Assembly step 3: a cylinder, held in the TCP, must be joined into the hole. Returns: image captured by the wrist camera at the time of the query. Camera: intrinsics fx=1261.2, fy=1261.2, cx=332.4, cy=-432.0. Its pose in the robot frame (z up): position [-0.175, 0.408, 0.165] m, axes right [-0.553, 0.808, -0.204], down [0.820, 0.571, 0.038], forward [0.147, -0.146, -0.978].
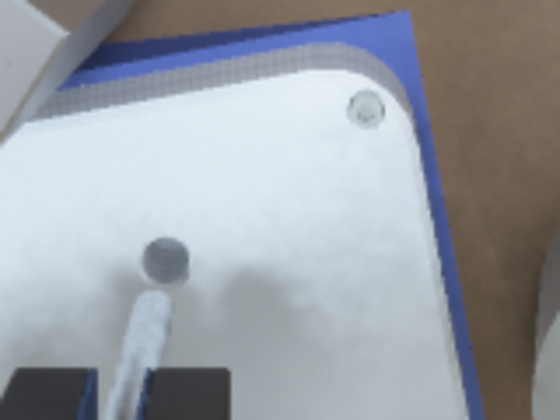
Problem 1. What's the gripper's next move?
It's lined up and straight, so push it straight in.
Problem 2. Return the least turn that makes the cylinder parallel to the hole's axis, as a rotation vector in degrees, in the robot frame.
[0, 0, 0]
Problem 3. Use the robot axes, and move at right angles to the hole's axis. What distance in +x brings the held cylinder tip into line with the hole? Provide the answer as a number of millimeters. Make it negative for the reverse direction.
-0.2
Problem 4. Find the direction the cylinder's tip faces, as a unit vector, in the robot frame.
[0.15, -0.15, -0.98]
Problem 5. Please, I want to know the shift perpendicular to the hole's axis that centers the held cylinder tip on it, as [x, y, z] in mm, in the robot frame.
[-0.2, -0.2, 0.0]
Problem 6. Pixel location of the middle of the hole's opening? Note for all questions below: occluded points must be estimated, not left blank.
(164, 262)
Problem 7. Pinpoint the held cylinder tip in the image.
(153, 311)
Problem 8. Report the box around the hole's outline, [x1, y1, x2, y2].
[141, 239, 187, 286]
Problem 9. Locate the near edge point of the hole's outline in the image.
(170, 240)
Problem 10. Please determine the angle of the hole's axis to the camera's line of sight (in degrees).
30
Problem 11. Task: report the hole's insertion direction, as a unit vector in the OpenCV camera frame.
[0.00, 0.00, 1.00]
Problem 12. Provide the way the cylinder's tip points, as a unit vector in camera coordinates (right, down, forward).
[0.00, 0.00, 1.00]
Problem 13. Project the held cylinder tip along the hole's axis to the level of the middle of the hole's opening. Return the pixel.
(164, 264)
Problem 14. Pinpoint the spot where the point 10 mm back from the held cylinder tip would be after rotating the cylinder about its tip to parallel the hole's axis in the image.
(140, 365)
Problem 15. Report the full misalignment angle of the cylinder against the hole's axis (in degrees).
0
